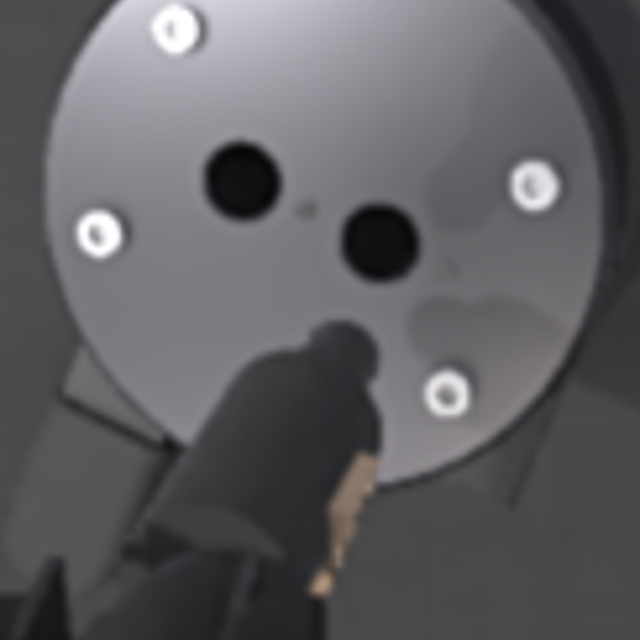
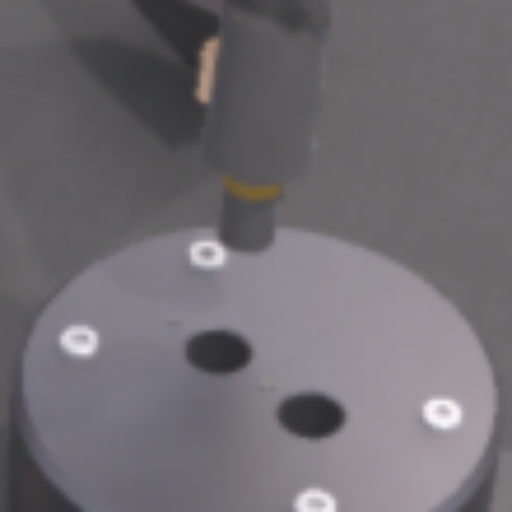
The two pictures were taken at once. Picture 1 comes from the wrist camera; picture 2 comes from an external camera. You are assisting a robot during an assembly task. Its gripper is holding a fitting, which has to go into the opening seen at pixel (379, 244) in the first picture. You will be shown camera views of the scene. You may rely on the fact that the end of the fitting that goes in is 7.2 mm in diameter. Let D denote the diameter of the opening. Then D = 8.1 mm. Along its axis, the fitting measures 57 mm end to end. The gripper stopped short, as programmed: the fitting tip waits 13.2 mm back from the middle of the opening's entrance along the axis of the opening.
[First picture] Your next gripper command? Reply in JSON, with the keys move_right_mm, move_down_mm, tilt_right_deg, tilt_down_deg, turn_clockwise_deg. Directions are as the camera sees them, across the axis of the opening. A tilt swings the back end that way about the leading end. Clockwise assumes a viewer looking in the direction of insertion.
{"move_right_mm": 0.0, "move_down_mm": -6.6, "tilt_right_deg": 0, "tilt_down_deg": -8, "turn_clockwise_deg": 0}
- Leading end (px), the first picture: (342,354)
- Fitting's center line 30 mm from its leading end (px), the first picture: (222,562)
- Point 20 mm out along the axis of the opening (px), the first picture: (319,305)
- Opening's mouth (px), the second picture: (218,350)
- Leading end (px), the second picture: (245,237)
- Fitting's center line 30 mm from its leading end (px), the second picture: (275,26)
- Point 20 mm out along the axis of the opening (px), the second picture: (229,228)
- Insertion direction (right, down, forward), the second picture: [-0.03, 0.68, 0.73]
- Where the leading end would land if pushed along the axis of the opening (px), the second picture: (237,317)
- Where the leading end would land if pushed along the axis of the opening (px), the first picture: (380,308)
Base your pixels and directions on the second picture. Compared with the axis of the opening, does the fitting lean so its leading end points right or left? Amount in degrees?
Left, 2°
